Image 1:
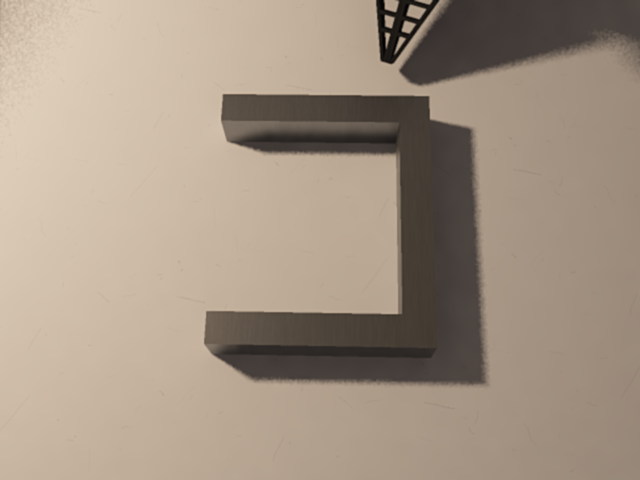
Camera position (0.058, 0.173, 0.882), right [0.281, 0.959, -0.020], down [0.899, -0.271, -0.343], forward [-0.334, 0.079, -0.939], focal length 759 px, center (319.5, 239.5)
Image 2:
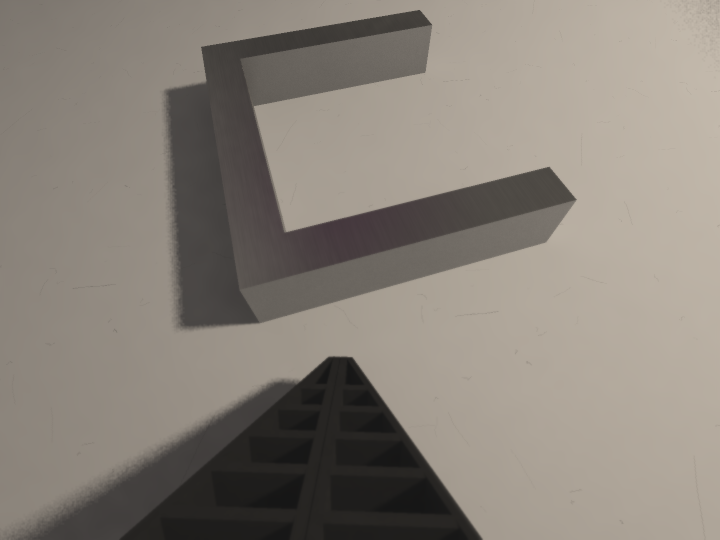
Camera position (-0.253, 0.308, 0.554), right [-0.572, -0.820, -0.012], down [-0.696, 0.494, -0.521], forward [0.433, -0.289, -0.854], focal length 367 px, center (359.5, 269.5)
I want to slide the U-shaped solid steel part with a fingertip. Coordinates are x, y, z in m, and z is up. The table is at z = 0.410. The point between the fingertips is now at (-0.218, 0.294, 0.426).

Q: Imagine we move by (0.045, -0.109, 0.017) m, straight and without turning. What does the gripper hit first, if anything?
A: The U-shaped solid steel part

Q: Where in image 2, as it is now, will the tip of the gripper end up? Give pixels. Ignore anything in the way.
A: (484, 141)

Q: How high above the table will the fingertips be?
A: 0.033 m

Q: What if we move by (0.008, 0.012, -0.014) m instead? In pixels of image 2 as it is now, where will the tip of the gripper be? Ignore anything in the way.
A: (304, 383)

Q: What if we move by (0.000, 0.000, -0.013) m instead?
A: (342, 382)

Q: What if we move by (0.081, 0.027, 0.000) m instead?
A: (184, 253)
